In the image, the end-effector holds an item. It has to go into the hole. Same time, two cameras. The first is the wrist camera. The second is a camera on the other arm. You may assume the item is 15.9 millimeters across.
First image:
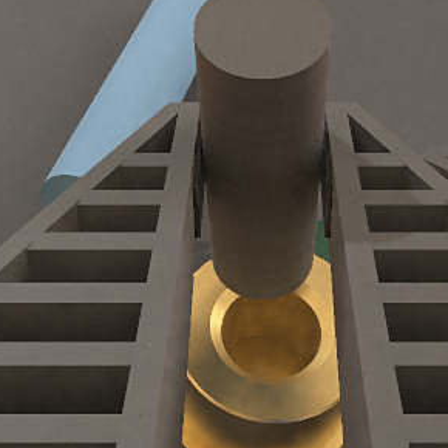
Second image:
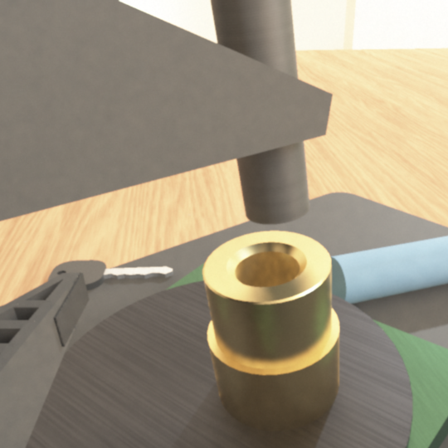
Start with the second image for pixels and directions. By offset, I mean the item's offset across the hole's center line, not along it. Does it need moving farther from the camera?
No.
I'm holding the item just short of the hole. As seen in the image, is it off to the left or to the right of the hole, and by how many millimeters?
To the right, 3.9 mm
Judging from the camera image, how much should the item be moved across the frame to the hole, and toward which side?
3.9 mm toward the left
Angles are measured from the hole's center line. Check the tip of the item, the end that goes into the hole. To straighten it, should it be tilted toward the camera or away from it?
Away from it
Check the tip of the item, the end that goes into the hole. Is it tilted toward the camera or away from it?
Toward the camera
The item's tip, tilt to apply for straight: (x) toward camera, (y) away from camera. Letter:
y
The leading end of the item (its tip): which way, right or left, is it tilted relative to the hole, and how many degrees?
Right, 2°
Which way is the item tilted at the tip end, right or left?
Right
